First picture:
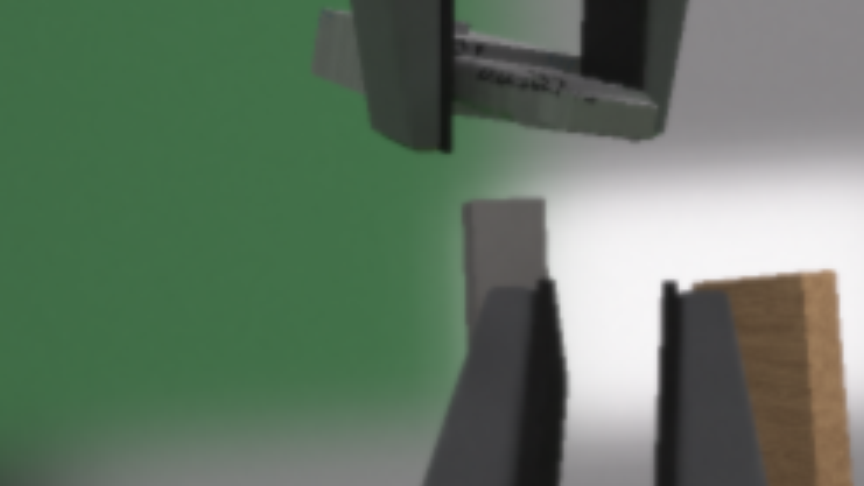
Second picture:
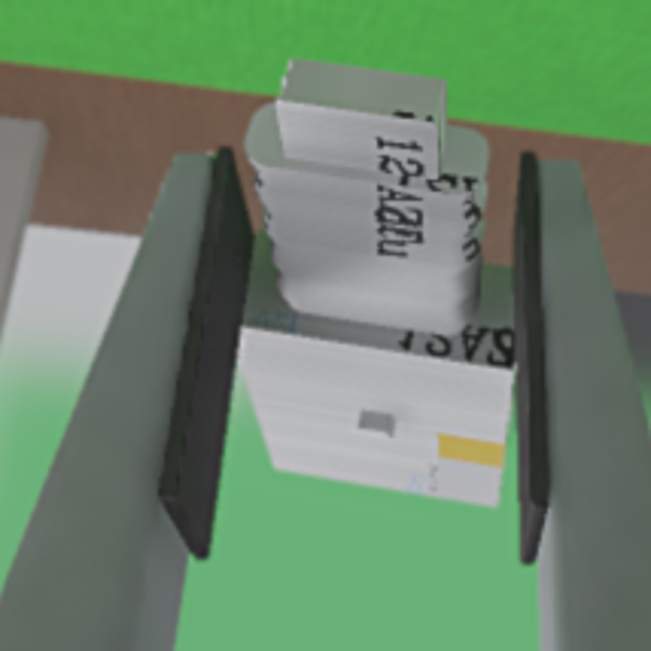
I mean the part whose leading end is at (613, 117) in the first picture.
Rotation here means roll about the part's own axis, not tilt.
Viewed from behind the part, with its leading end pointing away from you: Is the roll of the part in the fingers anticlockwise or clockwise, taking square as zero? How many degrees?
9 degrees anticlockwise
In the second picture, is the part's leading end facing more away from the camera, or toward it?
toward
